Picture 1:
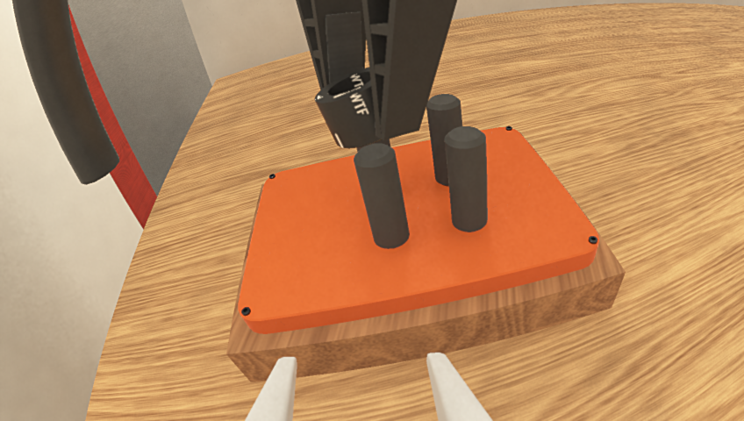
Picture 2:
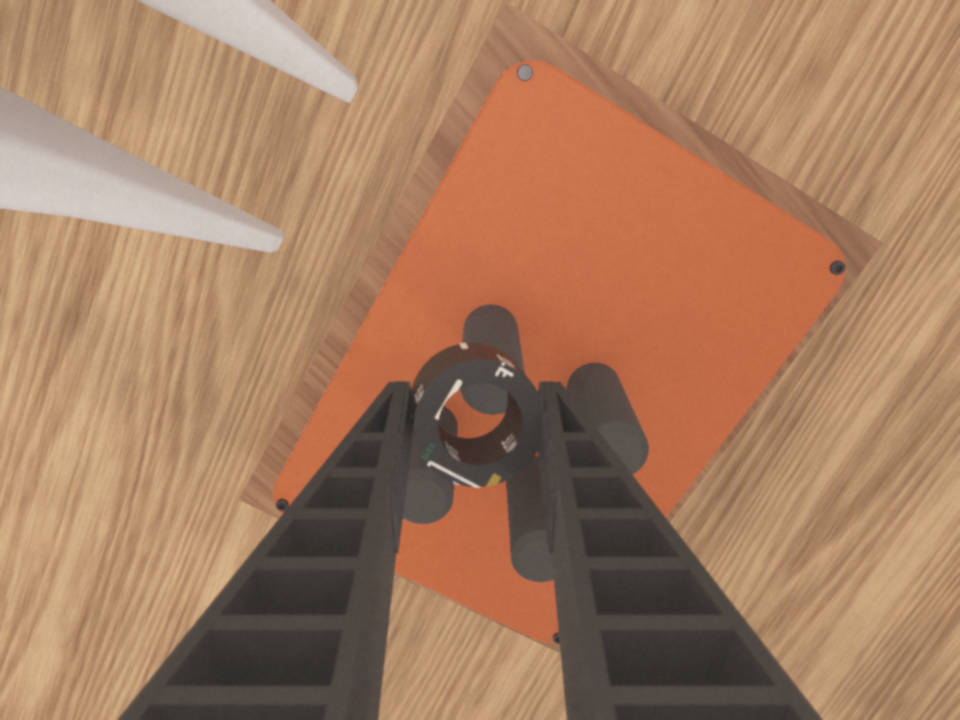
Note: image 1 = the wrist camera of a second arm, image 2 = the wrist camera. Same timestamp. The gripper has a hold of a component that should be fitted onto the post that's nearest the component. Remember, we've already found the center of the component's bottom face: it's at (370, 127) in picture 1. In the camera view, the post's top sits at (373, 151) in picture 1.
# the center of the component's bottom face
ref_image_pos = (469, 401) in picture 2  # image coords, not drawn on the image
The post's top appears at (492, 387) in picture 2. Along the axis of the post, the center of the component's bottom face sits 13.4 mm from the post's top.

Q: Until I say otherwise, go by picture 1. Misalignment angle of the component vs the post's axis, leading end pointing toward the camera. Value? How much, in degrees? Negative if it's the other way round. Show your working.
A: If it were straight, the component would be seen about 64° from end-on
It's seen about 67° from end-on
Its back end leans 67 - 64 = 3° away from the camera, so its leading end points toward the camera
So: 3
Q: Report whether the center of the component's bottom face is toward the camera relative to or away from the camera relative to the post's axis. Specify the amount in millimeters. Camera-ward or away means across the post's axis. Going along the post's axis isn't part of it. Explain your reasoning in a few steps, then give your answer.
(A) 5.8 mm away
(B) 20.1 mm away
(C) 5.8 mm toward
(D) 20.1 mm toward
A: Picture 1: leading end at (370, 127), post at (373, 151)
Picture 2: leading end at (469, 401), post at (492, 387)
Let g be the gap along the axis, d the offset away from picture 1's camera, and s the offset to the right in picture 1
s ≈ 1.0 mm
In picture 1 it looks 8.8 mm out along the axis: 0.87 g + 0.49 d = 8.8
In picture 2 it looks -5.5 mm across the axis (right is positive): 0.85 d - 0.53 s = -5.5
Solving: g = 13.4 mm, d = -5.8 mm
So: C
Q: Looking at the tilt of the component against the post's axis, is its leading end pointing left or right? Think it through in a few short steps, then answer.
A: Leading end at (370, 127)
10 mm back along its center line: (360, 103)
If it were straight, that would be at (365, 102)
The difference has a component of 5.1 px left
At about 2.84 px/mm, that's 5.1 / 2.84 = 1.8 mm
Its back end leans asin(1.8 / 10) = 10° that way, so its leading end points right
So: right
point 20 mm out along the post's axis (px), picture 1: (363, 105)
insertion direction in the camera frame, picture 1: [0.19, 0.77, 0.61]
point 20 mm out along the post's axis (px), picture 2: (494, 420)
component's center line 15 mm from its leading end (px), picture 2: (478, 419)
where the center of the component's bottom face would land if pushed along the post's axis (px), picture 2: (470, 379)
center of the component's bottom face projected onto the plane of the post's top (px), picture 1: (377, 158)
